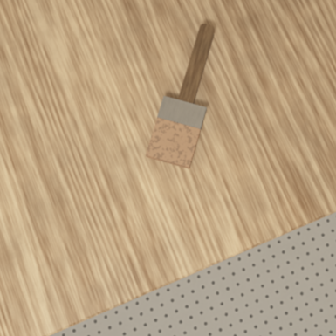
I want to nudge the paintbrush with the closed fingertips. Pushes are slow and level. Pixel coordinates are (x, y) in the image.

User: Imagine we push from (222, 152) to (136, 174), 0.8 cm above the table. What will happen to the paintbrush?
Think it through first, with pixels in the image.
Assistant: In the image, it goes mostly left.
The center of mass is at (184, 106).
The push's line passes below the center of mass.
Pushing left, below the center of mass, turns it clockwise.
Answer: It slides, and turns clockwise by about 25° (seen from above).
